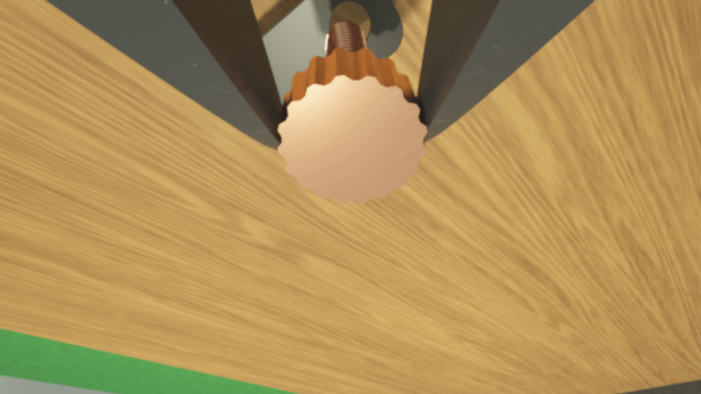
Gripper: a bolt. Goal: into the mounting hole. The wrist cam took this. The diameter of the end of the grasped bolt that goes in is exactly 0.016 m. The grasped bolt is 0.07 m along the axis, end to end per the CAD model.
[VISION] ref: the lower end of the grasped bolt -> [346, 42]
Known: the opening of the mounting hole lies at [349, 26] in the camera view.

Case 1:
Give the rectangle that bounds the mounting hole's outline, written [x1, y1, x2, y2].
[329, 1, 370, 49]

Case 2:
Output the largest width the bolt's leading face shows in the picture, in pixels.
41 px

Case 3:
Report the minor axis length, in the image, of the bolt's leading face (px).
37 px

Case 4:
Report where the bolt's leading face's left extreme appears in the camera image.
[327, 40]

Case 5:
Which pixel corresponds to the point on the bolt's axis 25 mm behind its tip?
[348, 71]

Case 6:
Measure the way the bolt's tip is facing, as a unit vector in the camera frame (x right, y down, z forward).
[-0.06, -0.79, 0.61]

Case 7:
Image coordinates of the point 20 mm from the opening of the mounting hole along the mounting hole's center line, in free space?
[348, 45]

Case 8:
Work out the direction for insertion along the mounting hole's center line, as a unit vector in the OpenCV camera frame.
[-0.01, -0.77, 0.63]

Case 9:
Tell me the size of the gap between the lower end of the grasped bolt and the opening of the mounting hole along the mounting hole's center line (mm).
7.3 mm

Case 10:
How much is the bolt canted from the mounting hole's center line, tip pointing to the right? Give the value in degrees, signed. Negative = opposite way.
-3

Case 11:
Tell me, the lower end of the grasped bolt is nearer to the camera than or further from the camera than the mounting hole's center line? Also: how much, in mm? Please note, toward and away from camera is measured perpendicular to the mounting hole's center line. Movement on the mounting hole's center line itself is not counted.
further, 3.4 mm

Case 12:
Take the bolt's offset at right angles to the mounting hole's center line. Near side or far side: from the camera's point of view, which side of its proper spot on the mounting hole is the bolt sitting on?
Far side

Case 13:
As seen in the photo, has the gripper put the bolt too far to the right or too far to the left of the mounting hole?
It has put it too far to the left.

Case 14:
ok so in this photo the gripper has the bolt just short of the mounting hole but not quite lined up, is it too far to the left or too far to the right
too far to the left

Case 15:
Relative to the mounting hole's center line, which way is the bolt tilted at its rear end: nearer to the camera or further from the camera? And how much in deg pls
further, 1°
